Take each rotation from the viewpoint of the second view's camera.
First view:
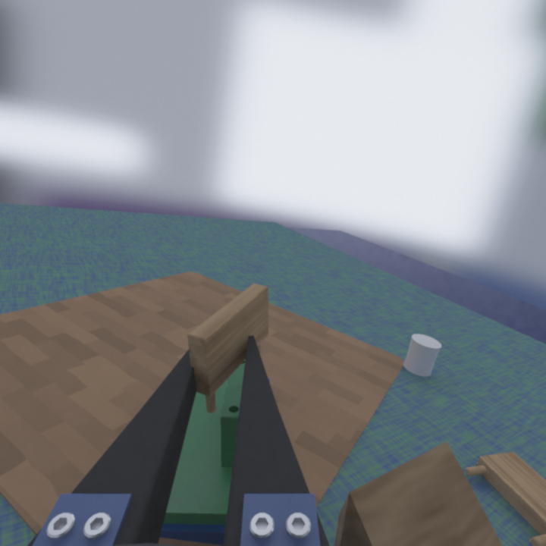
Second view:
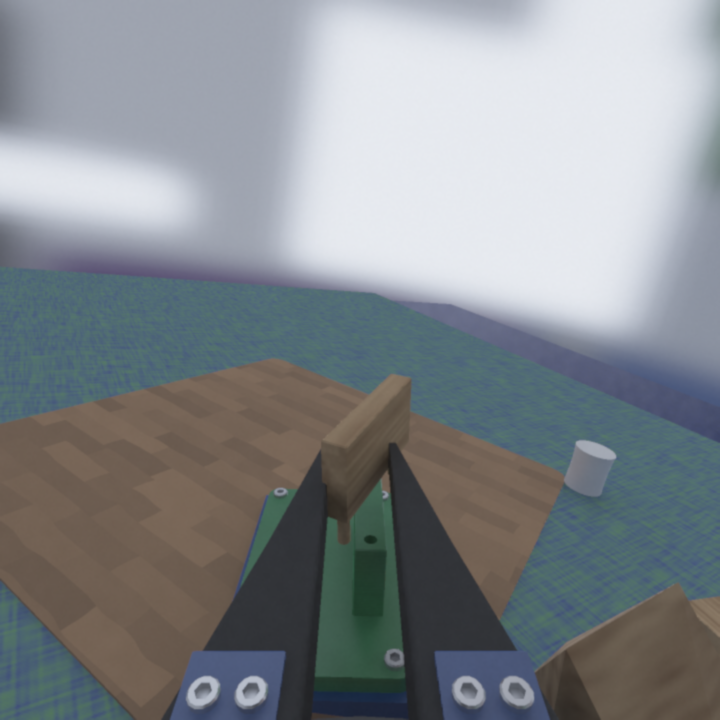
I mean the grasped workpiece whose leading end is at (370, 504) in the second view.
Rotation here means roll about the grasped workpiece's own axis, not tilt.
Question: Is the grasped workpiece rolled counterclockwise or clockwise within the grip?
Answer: Clockwise
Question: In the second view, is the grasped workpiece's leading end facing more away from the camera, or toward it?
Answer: Away
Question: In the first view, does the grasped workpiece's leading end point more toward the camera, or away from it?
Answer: Away
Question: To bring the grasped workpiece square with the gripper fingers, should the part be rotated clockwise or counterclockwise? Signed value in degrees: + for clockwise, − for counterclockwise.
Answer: -26.7
